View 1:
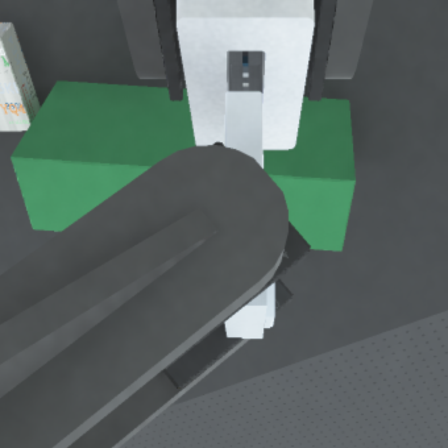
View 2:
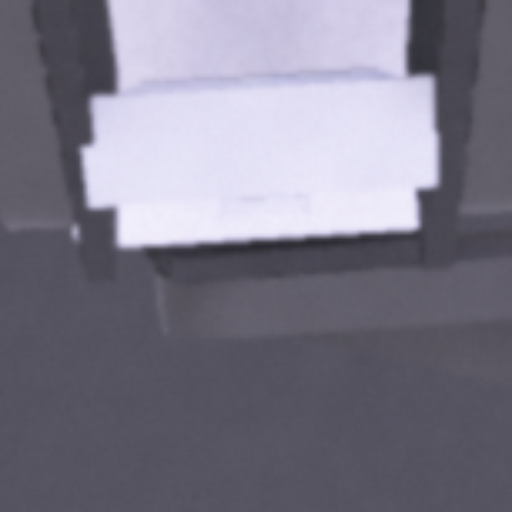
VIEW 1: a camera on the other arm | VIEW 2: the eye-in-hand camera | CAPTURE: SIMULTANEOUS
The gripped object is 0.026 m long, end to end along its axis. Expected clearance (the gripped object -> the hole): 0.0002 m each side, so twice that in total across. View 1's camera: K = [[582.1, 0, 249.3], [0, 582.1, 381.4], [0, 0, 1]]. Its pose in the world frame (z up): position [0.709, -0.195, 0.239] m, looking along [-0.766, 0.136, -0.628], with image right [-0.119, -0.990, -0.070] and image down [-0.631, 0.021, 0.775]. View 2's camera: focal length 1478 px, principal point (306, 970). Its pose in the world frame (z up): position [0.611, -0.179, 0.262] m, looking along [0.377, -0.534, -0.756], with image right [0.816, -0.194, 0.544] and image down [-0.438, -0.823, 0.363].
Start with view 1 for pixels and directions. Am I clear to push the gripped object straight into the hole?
Yes. It's lined up and straight, so push it straight in.

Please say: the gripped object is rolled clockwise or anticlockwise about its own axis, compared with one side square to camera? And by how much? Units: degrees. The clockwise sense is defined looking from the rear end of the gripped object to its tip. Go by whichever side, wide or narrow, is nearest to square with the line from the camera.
0°

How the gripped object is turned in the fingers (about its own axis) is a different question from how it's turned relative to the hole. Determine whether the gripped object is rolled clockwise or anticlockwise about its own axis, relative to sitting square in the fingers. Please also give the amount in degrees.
1° anticlockwise
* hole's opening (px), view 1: (245, 95)
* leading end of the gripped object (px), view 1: (244, 129)
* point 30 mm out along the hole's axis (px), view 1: (246, 313)
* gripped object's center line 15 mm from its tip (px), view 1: (244, 238)
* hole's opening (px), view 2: (259, 115)
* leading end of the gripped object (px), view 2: (259, 115)
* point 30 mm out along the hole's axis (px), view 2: (259, 145)
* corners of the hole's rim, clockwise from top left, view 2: (132, 83), (381, 67), (383, 146), (140, 161)
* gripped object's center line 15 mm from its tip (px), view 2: (259, 129)
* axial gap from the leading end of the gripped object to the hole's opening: 4.9 mm
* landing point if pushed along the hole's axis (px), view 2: (259, 111)
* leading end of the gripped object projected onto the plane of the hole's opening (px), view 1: (244, 95)

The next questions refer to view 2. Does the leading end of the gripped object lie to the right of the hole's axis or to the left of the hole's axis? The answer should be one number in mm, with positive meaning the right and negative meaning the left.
0.0
